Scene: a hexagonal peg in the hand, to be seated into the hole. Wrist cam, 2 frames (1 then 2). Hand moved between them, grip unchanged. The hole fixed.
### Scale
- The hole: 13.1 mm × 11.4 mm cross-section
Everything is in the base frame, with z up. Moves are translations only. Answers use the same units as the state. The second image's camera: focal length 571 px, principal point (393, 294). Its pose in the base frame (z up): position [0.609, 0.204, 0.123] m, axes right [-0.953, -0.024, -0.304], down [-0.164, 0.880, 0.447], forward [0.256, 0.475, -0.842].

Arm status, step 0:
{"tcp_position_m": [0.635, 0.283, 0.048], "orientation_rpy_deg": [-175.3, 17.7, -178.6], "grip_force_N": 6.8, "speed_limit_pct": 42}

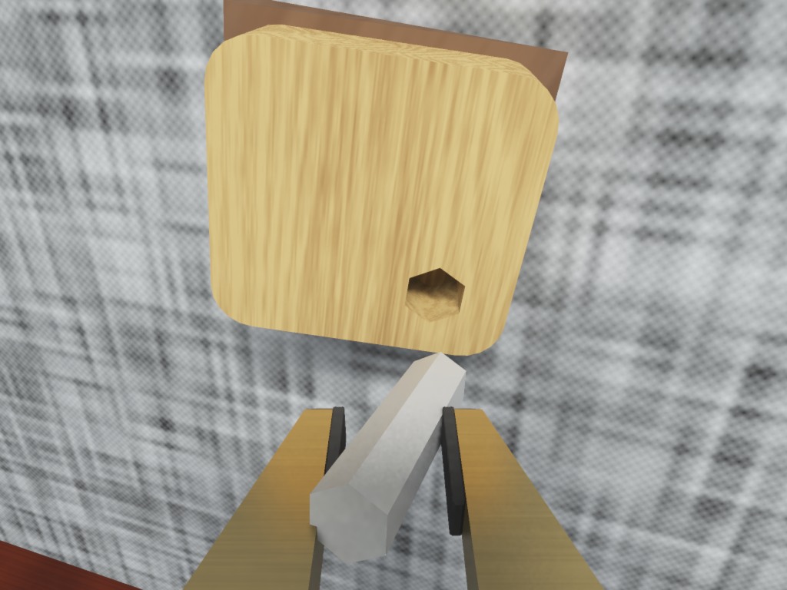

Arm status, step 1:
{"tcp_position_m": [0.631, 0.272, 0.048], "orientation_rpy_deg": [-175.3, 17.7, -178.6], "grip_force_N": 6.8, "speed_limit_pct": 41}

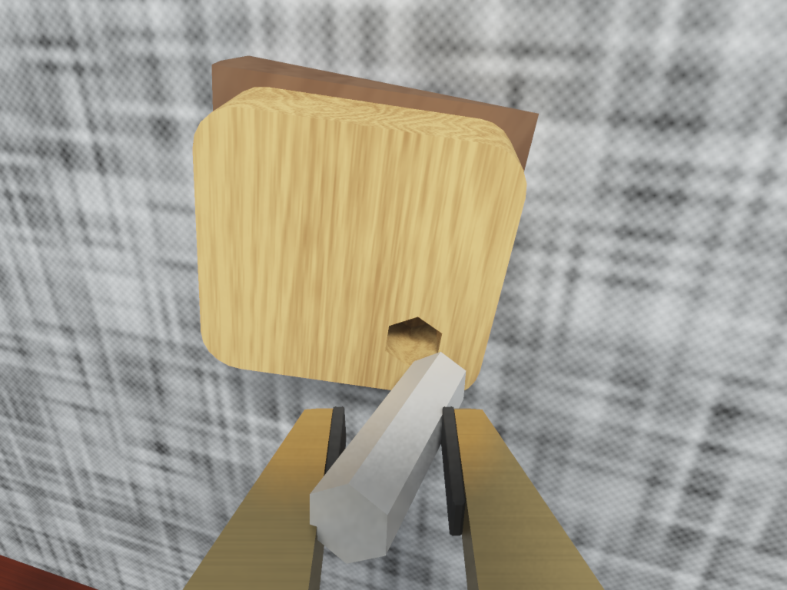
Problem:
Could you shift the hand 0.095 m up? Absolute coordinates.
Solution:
[0.631, 0.272, 0.143]

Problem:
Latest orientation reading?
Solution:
[-175.3, 17.7, -178.6]

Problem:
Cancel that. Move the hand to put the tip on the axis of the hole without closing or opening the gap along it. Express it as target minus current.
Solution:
[0.005, -0.005, 0.002]
